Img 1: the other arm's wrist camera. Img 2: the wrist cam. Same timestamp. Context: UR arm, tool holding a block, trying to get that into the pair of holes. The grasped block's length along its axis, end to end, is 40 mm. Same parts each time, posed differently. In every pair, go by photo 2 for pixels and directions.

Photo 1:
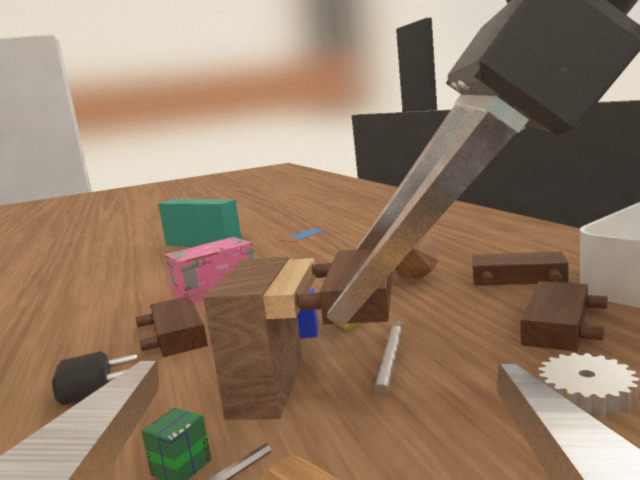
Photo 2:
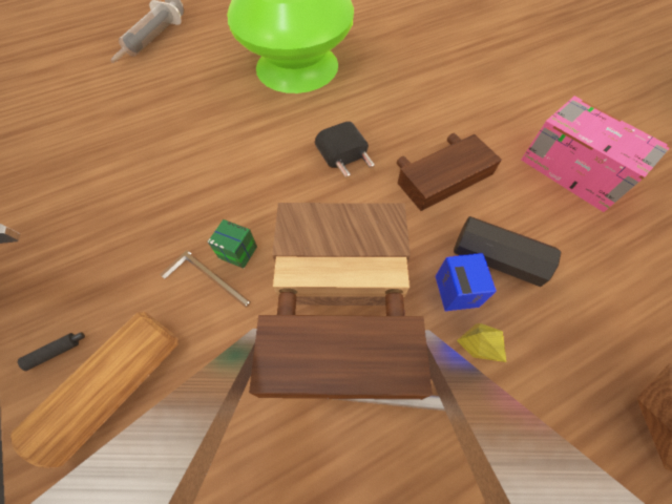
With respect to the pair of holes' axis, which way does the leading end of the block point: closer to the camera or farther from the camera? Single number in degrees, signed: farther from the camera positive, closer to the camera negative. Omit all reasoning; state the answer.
0

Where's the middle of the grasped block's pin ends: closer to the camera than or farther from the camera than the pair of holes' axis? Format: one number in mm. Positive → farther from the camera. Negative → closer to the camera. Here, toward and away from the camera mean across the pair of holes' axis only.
0.1

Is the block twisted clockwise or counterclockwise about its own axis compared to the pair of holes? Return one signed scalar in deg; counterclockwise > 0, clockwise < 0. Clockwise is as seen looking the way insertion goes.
0

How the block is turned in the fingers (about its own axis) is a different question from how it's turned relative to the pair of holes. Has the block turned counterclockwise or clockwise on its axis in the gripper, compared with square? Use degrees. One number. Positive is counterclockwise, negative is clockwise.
0

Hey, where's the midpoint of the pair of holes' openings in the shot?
(340, 291)

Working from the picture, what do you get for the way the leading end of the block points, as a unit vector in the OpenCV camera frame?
[0.01, -0.88, 0.48]

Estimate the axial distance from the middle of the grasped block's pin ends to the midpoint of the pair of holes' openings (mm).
1.3 mm

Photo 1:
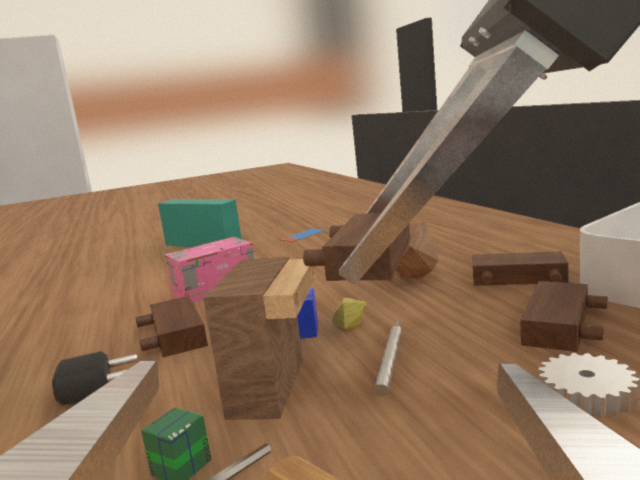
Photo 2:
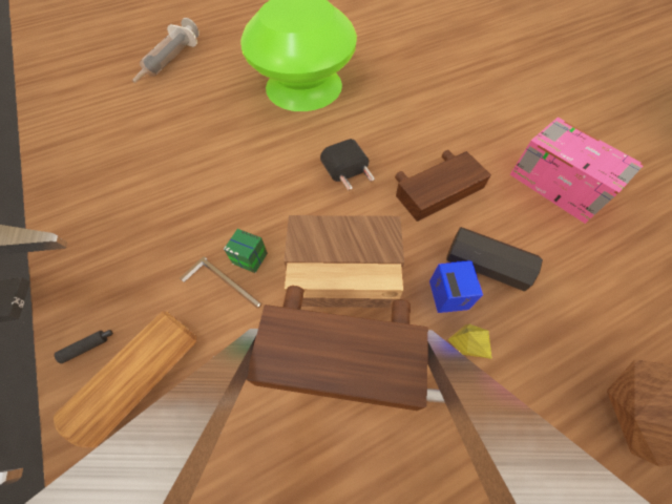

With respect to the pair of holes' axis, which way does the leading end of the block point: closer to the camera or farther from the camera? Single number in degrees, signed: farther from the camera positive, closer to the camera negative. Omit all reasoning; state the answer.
0

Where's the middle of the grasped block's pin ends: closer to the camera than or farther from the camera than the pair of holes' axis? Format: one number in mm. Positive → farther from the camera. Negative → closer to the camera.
-19.7

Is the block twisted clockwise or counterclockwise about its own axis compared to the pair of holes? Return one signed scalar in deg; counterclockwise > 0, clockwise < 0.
0

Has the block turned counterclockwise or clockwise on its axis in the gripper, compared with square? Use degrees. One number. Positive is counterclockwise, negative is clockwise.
0

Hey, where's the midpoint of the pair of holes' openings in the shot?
(343, 293)

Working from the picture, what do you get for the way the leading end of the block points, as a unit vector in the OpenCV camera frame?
[0.14, -0.87, 0.48]

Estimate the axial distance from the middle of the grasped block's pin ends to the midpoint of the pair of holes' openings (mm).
8.7 mm

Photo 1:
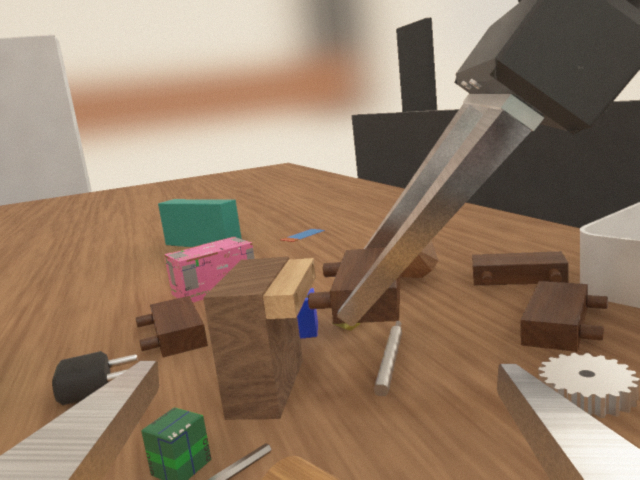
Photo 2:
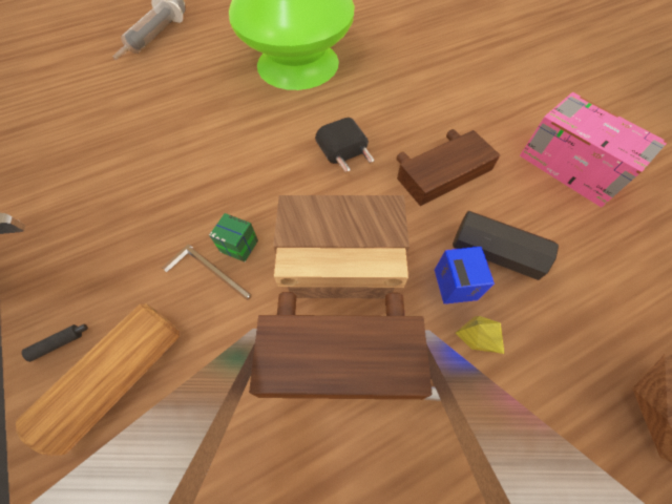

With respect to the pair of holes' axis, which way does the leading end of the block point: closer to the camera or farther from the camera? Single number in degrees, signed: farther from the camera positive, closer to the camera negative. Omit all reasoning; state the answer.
0

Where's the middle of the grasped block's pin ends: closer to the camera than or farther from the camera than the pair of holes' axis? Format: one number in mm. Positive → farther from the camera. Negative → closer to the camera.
0.0

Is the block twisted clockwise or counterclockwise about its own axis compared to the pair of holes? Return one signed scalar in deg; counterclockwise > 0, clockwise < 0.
0

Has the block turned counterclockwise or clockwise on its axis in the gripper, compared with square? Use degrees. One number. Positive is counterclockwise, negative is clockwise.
0

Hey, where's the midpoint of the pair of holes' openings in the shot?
(340, 282)

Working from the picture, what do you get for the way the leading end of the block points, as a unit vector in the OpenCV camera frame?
[0.01, -0.88, 0.48]

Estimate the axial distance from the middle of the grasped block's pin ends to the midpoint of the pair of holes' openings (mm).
5.8 mm

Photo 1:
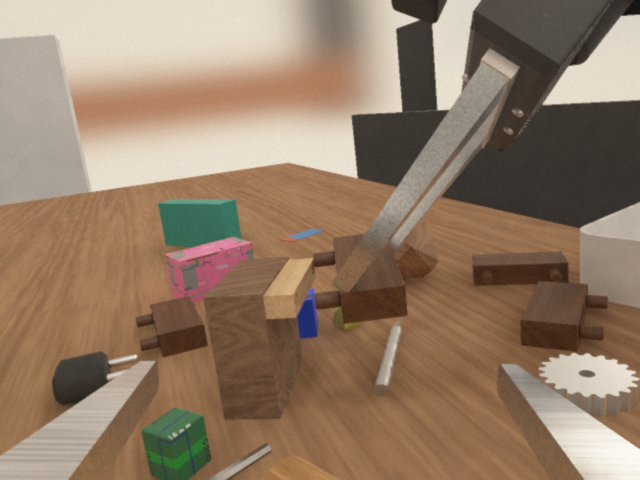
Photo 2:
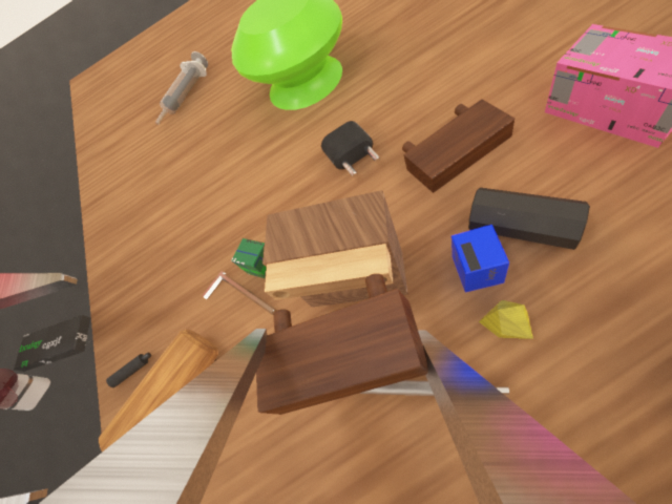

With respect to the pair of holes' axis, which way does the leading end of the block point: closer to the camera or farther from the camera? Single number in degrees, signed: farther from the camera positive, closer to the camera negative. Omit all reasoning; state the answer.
4

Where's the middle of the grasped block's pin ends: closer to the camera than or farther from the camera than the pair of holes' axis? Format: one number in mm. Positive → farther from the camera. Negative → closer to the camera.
-2.5

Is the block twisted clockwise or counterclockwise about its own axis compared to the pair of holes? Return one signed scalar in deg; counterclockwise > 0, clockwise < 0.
8

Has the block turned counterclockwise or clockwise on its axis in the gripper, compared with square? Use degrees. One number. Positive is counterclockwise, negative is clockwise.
26

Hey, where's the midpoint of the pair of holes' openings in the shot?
(327, 287)

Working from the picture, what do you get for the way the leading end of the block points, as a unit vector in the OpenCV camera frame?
[-0.17, -0.83, 0.54]

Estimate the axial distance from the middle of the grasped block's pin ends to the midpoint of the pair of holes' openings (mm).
4.7 mm

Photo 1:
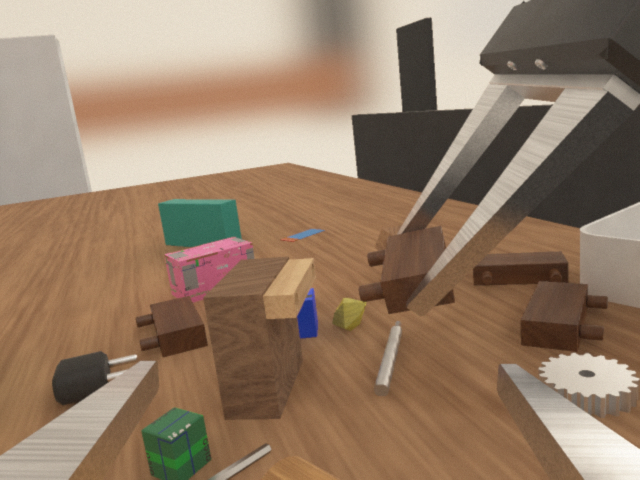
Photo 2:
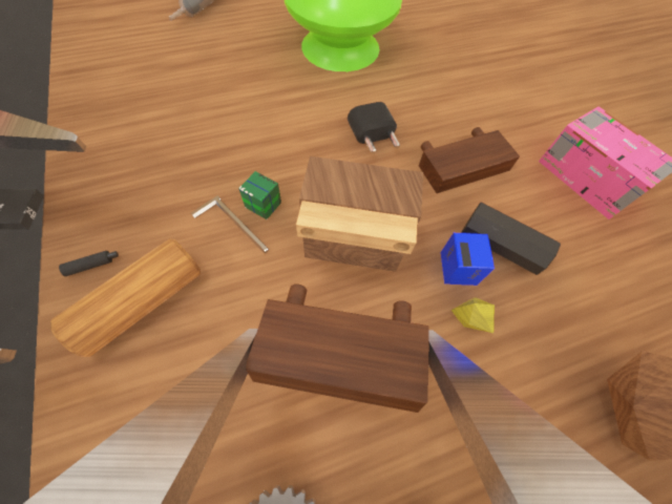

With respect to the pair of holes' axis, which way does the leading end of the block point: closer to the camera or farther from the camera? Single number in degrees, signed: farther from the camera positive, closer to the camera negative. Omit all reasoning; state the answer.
8

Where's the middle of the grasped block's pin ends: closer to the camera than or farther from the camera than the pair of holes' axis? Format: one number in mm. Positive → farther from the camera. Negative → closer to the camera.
-2.4

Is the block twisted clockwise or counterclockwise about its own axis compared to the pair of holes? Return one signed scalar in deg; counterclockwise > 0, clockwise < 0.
3

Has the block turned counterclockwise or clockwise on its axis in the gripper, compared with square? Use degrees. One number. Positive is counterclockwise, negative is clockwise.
-1

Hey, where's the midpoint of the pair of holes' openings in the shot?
(354, 239)

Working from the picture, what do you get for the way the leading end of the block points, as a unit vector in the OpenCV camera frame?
[0.17, -0.79, 0.59]

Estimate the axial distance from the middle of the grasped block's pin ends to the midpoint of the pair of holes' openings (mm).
29.5 mm

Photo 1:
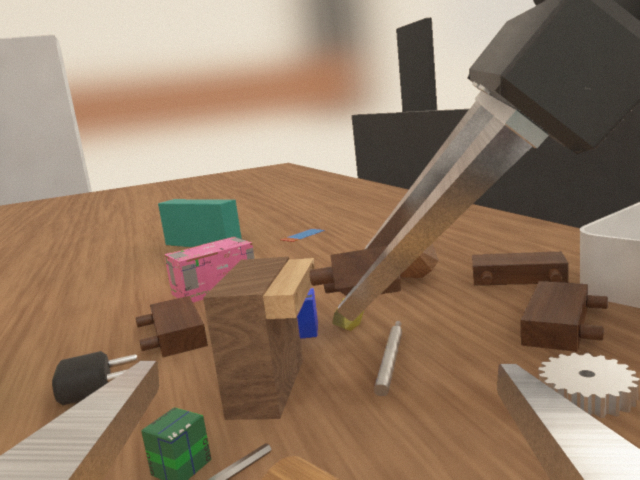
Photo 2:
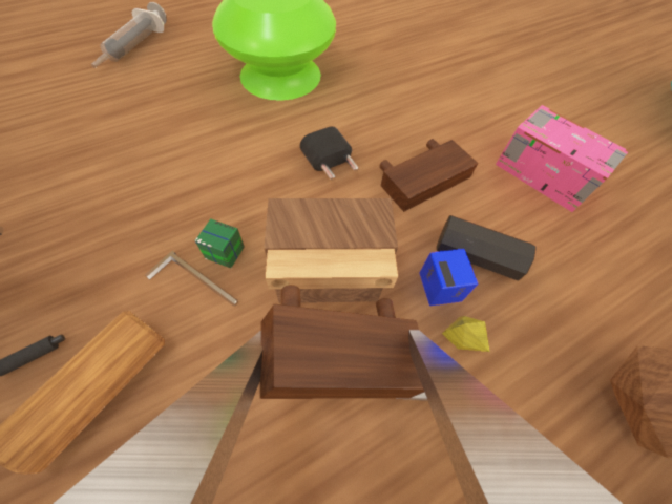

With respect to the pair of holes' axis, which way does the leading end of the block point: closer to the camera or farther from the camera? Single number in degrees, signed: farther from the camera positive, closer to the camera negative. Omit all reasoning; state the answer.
4

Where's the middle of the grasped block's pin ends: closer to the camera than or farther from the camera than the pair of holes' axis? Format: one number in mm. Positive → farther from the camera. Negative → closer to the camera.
0.5

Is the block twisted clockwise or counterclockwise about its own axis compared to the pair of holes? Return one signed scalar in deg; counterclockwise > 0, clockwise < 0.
-25

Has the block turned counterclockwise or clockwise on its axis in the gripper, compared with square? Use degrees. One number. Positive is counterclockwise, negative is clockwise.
-27

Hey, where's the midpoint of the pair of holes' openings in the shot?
(331, 283)

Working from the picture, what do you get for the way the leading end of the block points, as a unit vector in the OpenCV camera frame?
[-0.11, -0.82, 0.56]

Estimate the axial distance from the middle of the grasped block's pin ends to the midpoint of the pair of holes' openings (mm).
5.8 mm
